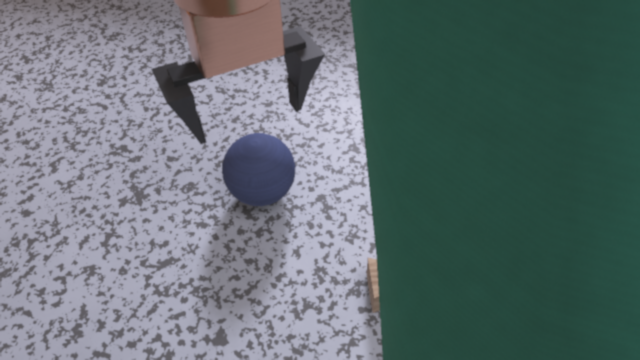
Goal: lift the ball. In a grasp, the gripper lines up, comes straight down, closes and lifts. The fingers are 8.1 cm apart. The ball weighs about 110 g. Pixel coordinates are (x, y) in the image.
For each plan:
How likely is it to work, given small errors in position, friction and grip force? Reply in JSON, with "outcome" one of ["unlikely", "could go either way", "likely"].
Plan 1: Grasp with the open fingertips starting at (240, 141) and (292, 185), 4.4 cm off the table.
{"outcome": "likely"}
